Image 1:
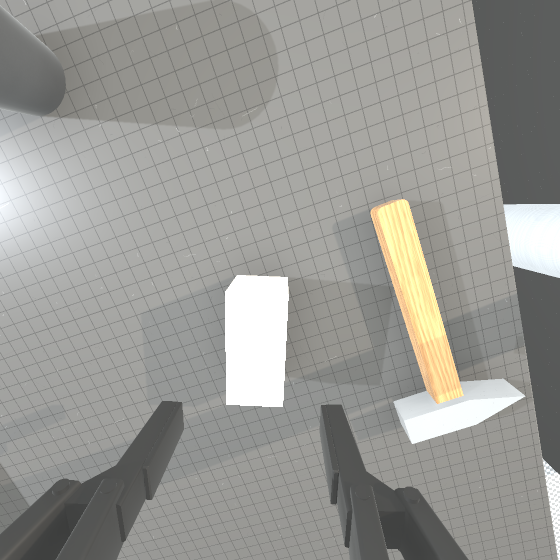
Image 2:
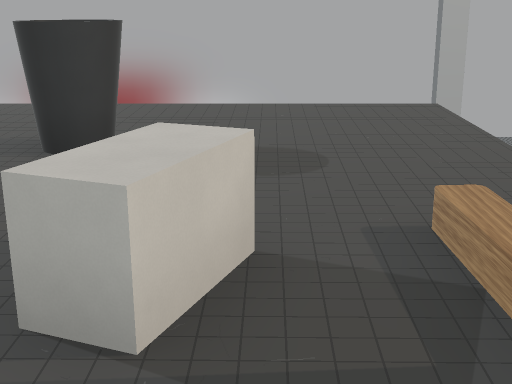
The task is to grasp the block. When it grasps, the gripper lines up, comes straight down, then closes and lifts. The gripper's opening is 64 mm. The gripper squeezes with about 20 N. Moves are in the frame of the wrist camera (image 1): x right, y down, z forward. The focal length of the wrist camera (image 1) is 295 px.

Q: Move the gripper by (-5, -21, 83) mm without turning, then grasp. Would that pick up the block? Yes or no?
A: No
